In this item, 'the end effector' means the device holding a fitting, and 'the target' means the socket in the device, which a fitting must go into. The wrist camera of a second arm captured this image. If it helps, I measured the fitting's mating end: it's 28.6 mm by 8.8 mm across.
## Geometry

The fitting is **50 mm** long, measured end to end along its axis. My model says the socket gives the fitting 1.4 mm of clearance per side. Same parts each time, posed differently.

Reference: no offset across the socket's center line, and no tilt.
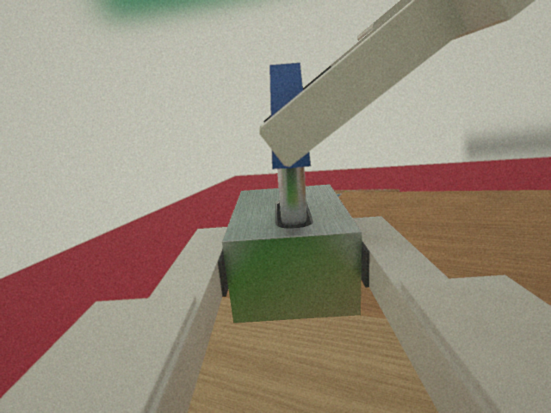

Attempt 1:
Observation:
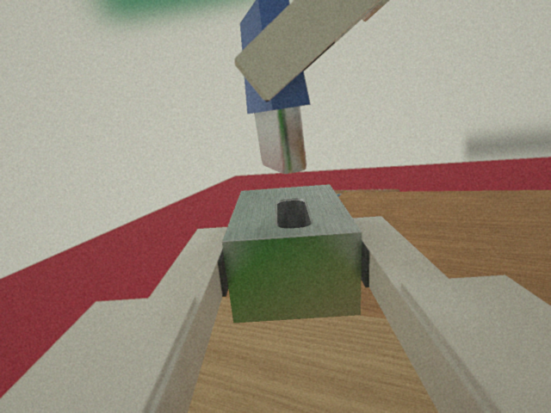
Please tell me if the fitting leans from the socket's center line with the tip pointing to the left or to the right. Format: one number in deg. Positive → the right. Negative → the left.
4
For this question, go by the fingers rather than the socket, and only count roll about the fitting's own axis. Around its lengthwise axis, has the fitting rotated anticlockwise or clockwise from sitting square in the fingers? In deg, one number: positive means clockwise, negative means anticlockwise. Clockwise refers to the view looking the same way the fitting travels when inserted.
-19
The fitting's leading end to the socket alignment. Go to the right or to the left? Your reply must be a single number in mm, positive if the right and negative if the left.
3
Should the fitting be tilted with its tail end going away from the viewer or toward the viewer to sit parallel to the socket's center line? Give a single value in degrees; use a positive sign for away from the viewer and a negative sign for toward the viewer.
-1
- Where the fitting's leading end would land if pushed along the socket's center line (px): [285, 211]

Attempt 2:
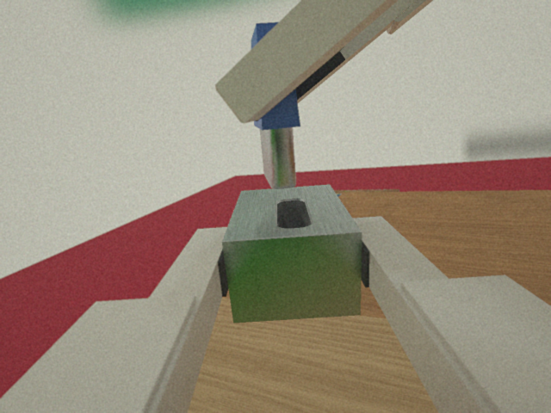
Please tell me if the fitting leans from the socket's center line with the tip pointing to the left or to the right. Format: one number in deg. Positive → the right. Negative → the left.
0
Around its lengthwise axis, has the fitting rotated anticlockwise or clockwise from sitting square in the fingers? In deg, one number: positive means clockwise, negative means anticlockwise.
-21
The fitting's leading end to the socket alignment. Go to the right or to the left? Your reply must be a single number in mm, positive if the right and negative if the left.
4
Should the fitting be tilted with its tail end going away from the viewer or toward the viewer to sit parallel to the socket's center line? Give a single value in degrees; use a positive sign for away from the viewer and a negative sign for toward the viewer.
-1
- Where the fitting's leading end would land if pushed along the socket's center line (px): [280, 209]

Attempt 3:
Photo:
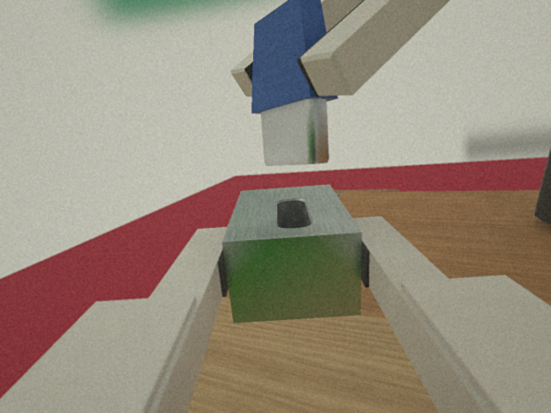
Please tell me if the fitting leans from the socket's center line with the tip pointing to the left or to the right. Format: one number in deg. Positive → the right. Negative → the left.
0
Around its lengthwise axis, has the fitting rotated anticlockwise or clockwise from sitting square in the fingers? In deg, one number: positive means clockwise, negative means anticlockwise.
-6
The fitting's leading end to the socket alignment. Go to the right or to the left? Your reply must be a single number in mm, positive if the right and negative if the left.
-2
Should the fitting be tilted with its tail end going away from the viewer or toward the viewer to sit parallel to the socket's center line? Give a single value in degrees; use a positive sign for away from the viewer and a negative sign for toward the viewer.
-9
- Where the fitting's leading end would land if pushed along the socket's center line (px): [297, 212]

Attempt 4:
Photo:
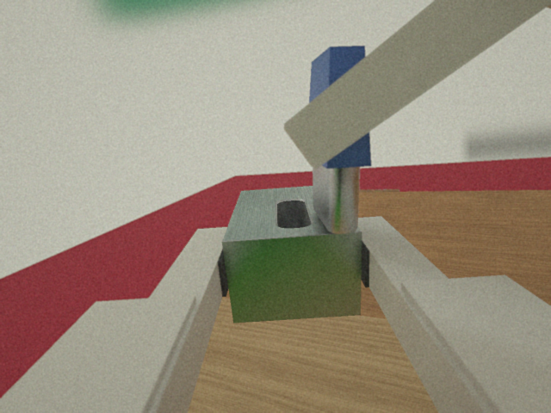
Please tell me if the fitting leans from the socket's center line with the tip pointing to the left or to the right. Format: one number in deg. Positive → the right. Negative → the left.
-2
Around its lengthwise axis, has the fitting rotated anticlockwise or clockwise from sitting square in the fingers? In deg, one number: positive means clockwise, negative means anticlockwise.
-20
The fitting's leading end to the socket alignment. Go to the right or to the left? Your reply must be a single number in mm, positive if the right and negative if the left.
-14
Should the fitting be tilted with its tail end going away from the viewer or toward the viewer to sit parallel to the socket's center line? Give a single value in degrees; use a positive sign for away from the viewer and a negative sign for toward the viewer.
-2
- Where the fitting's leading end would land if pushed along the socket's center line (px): [332, 222]

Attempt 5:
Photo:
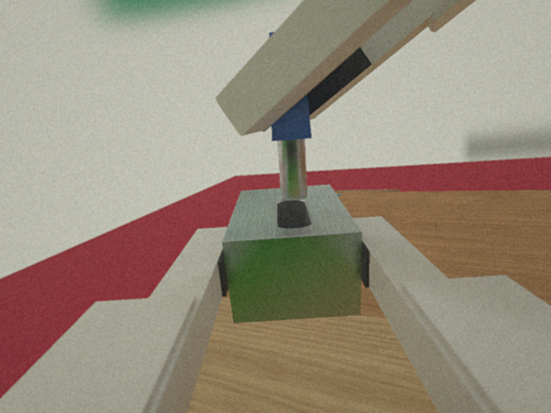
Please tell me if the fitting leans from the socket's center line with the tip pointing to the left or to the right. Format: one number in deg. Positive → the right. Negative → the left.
0
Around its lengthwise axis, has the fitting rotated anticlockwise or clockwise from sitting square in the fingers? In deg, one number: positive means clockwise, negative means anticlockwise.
-26
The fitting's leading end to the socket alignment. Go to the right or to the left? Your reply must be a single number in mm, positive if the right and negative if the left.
-1
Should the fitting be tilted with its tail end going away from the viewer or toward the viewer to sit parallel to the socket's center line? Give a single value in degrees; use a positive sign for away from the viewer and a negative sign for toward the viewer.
0
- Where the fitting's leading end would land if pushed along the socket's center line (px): [293, 211]

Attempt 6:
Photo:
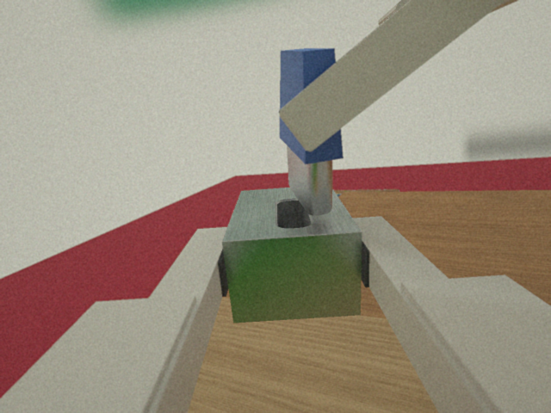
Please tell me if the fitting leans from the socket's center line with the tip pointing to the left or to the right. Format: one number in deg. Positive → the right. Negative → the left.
0
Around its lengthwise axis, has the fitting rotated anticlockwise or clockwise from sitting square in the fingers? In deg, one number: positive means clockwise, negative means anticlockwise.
-15
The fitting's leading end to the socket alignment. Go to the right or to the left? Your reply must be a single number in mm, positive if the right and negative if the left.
-6
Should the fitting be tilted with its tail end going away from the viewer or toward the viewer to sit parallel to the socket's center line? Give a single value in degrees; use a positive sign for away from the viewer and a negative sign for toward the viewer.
10
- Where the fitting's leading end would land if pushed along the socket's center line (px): [309, 209]

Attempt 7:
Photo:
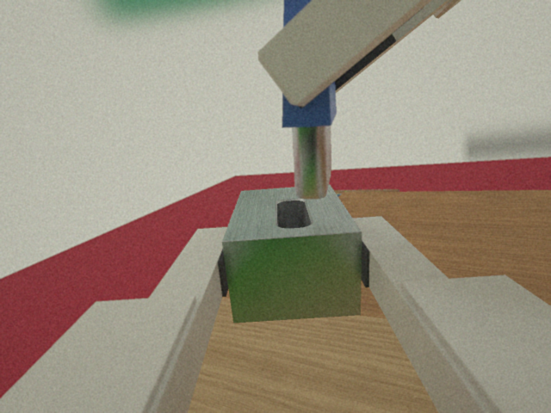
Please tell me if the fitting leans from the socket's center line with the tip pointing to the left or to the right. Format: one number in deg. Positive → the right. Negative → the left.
0
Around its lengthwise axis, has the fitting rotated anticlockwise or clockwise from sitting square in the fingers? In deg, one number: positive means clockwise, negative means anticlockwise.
2
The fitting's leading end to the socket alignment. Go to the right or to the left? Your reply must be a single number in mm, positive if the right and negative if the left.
-8
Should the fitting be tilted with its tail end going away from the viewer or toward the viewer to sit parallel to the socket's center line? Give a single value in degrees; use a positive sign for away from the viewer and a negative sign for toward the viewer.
3
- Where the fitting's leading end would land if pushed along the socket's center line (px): [316, 225]
